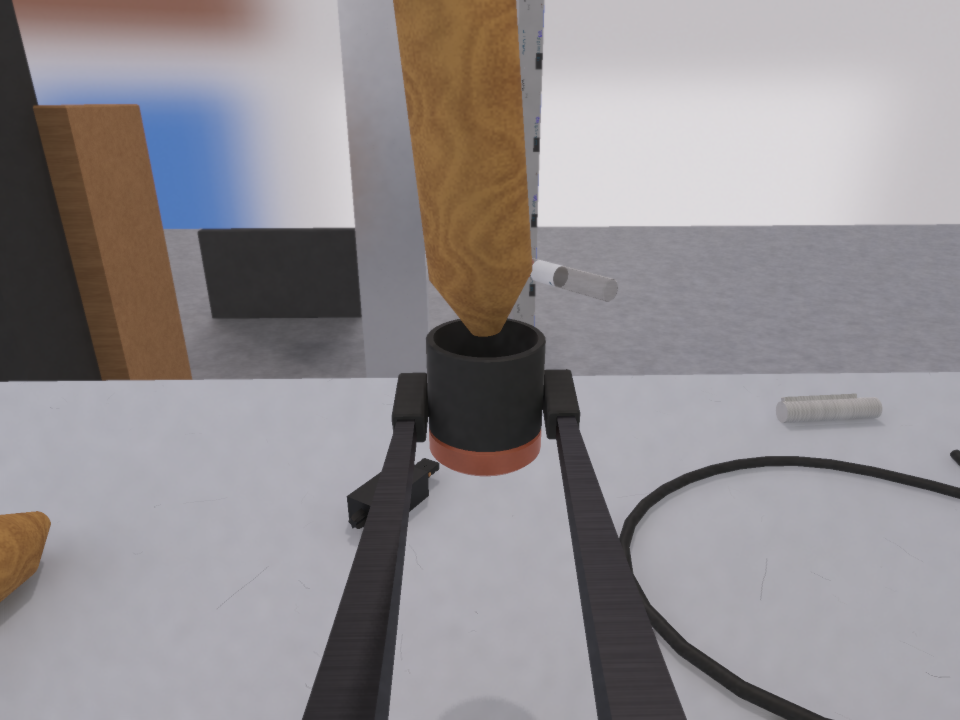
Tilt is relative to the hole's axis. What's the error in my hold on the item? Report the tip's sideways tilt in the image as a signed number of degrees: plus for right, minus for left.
5°
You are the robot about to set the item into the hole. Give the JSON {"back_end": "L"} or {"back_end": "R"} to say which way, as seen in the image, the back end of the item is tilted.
{"back_end": "L"}
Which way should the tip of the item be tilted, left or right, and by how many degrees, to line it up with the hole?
Left, 5 degrees
